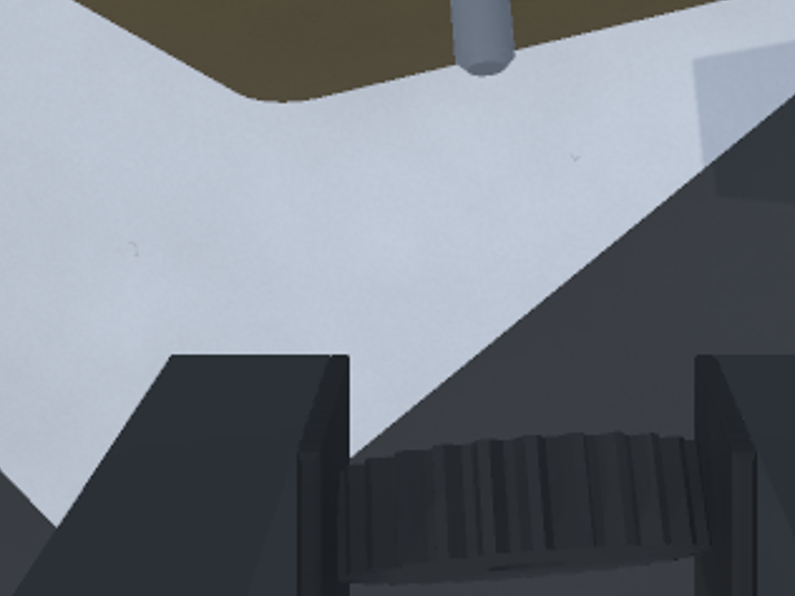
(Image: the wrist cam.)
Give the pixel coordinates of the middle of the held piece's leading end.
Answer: (519, 463)
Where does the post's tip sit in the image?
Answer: (486, 69)
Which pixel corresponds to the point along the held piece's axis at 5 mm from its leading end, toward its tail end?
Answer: (524, 535)
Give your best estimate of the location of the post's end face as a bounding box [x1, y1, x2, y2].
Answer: [467, 61, 504, 76]
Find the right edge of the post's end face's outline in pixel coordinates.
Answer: (504, 67)
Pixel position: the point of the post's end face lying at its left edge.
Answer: (467, 70)
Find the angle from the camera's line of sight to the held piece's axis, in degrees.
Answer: 83
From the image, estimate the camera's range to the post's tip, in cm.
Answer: 13.1 cm
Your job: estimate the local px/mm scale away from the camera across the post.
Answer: 4.1
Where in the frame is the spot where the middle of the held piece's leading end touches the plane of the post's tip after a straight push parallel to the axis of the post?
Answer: (483, 55)
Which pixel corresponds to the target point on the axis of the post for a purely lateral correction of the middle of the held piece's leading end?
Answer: (521, 468)
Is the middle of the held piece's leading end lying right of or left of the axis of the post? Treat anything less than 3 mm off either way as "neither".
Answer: neither
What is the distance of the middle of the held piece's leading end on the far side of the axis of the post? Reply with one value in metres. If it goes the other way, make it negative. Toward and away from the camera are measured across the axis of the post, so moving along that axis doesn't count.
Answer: -0.003
